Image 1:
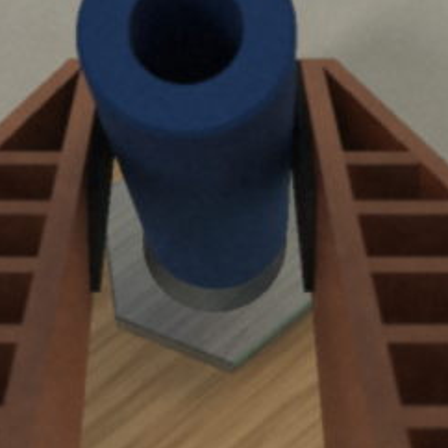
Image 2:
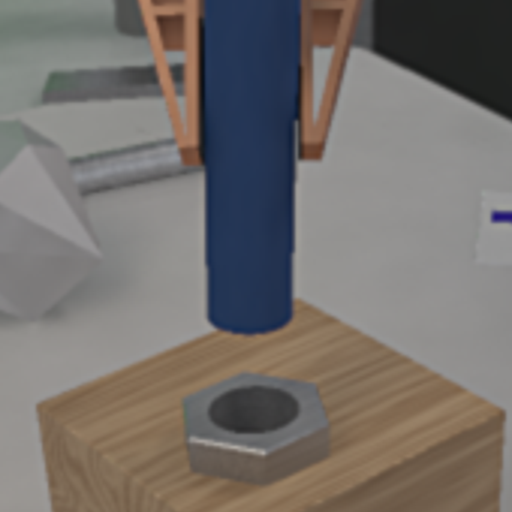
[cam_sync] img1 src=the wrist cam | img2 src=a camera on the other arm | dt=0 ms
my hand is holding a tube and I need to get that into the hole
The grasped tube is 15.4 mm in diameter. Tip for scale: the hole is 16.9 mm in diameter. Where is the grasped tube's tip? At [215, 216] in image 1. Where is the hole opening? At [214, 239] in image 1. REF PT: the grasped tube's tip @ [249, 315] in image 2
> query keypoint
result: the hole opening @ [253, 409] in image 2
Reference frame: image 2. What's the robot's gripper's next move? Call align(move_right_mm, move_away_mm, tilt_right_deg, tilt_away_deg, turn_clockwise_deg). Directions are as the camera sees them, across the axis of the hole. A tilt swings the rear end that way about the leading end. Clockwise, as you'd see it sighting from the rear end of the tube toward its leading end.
align(-0.1, -1.3, -2, -1, 0)
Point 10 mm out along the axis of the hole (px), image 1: [215, 221]
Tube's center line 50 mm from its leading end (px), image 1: [195, 86]
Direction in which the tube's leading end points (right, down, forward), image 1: [0.04, 0.33, 0.94]
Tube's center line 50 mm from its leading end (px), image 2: [251, 42]
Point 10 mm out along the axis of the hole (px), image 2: [251, 361]
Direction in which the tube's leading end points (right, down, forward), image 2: [-0.06, 0.80, 0.60]
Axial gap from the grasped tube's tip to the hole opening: 19 mm
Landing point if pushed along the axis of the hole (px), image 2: [254, 405]
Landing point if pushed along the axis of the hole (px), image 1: [214, 250]
